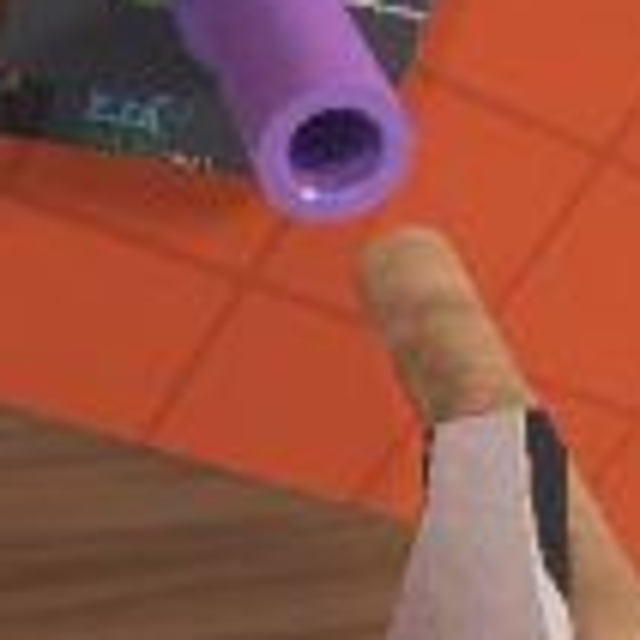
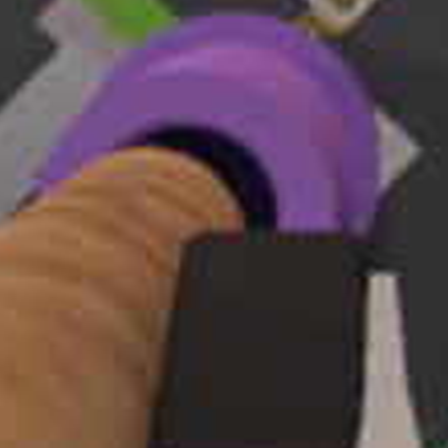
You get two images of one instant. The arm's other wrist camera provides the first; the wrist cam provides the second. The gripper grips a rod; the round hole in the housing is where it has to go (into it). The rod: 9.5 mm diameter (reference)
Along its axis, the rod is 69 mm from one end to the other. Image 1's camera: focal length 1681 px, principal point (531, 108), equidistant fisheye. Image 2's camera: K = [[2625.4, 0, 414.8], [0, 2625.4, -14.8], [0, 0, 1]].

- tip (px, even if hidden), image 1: (400, 264)
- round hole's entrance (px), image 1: (335, 154)
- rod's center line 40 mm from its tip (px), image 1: (559, 568)
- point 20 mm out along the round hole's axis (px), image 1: (392, 266)
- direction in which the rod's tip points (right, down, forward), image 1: [-0.35, -0.50, 0.79]
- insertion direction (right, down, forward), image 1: [-0.35, -0.50, 0.79]
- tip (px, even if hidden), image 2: (146, 249)
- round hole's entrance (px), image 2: (184, 220)
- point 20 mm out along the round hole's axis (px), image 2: (146, 265)
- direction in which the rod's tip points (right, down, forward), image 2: [0.00, -0.02, 1.00]
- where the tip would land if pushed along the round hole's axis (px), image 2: (184, 205)
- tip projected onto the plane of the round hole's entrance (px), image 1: (342, 150)

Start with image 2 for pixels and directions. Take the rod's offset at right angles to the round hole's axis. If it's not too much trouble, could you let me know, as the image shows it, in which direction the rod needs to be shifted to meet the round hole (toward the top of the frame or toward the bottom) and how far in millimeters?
Toward the bottom of the frame, 0.8 mm

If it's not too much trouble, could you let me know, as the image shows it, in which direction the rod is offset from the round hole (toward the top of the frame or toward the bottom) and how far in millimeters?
Toward the top of the frame, 0.8 mm

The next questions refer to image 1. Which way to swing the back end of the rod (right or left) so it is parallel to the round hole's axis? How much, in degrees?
0°
